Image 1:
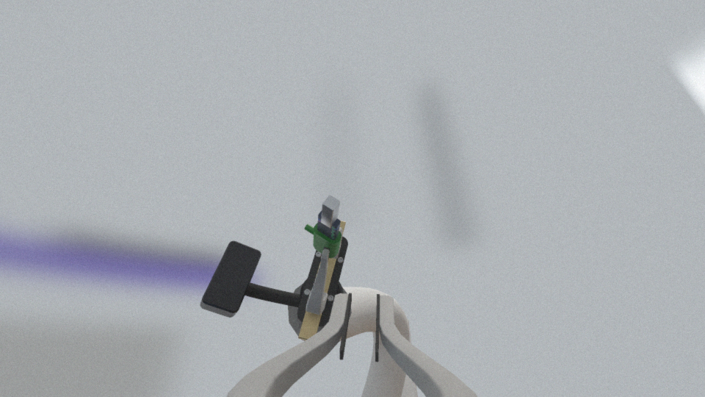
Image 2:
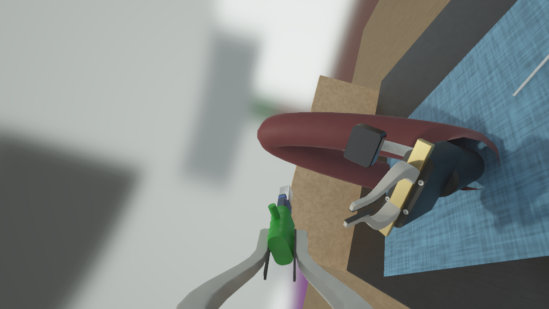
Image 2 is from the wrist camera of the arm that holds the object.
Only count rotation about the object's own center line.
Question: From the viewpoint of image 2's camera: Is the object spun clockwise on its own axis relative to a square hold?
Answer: no
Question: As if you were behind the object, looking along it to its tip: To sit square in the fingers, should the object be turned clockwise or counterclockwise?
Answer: clockwise
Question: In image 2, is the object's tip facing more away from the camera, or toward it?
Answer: away
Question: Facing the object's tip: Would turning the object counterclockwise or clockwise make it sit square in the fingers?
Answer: counterclockwise
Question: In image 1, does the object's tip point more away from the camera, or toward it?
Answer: toward
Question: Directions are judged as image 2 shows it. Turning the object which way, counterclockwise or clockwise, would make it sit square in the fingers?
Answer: clockwise
